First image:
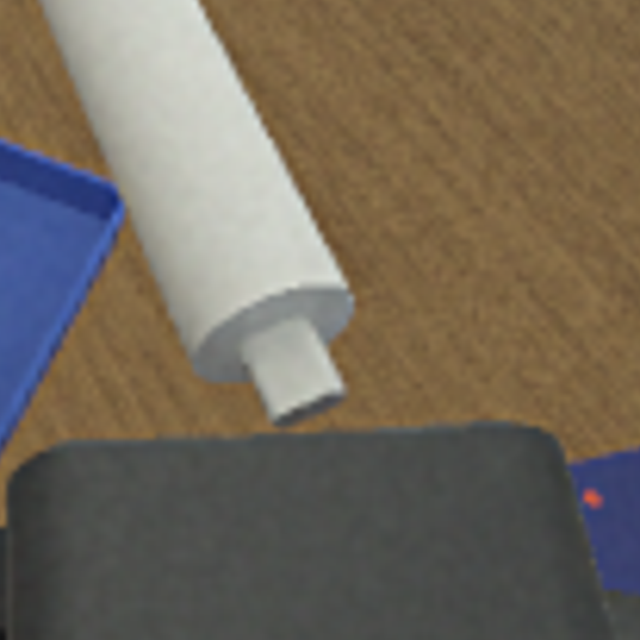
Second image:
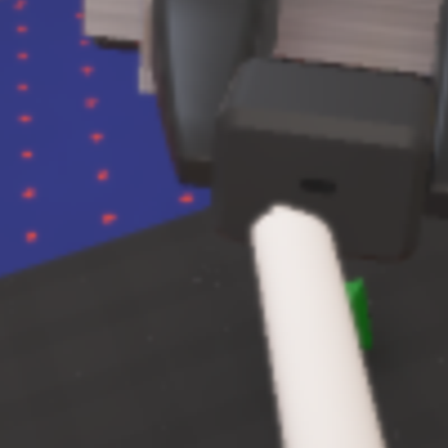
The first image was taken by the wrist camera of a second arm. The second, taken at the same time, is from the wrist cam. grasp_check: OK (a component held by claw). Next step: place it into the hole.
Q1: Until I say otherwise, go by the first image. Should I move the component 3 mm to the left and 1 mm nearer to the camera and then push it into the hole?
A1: Not yet. Swing the component's tail end 13.1° to the right and 4.1° further from the camera, pivoting on its tip. Twist it 19.3° anticlockwise, as seen from its tail end. Then make that move, and slide it straight in.
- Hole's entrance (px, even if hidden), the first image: (271, 517)
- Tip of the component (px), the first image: (309, 410)
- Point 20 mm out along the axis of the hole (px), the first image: (233, 241)
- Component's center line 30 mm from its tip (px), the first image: (143, 58)
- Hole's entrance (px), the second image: (318, 186)
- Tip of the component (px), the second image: (287, 214)
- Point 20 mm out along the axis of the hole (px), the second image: (297, 275)
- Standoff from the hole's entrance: 7 mm
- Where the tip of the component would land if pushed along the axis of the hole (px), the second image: (295, 184)
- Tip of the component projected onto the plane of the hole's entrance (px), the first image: (327, 516)
